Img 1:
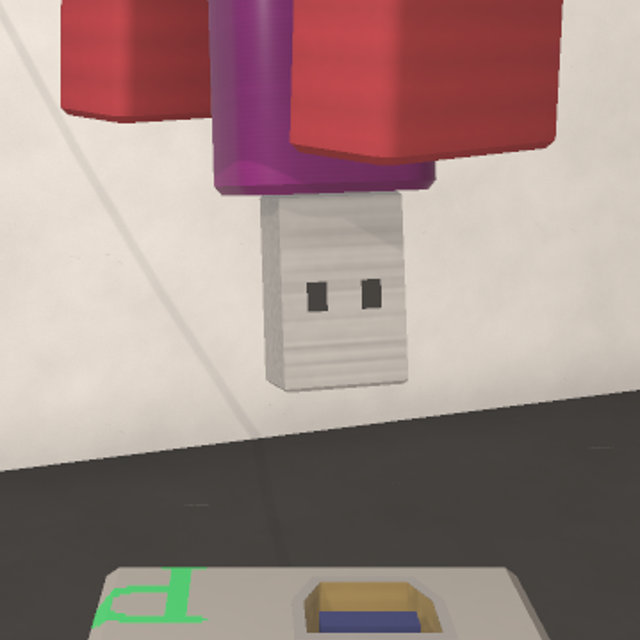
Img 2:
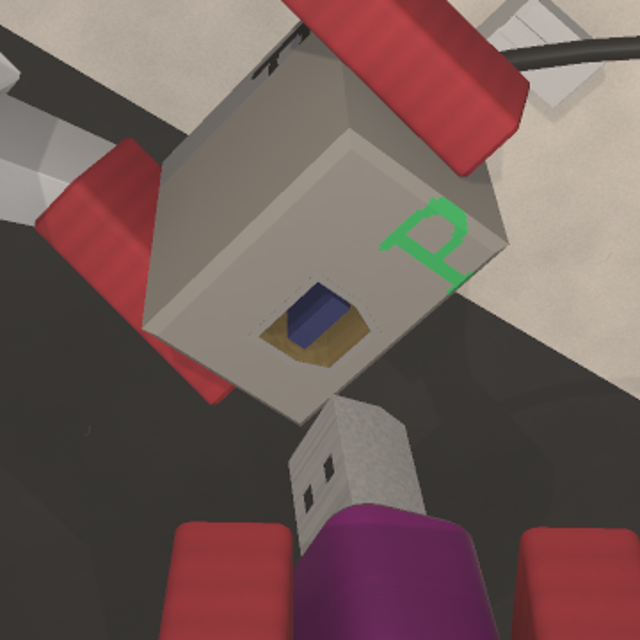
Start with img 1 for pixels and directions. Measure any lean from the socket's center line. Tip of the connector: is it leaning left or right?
Right.
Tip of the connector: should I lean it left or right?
Left.
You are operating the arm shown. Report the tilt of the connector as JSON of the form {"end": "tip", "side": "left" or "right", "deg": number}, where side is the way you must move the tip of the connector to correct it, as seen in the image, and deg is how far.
{"end": "tip", "side": "left", "deg": 2}
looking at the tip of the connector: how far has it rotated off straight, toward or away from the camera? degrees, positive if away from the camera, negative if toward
-5°
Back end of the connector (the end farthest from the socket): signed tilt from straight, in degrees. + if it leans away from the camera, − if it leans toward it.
5°
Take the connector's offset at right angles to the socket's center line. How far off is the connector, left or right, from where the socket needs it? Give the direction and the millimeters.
2.7 mm left
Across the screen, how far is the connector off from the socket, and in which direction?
2.7 mm to the left
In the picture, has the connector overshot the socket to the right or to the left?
It has overshot to the left.
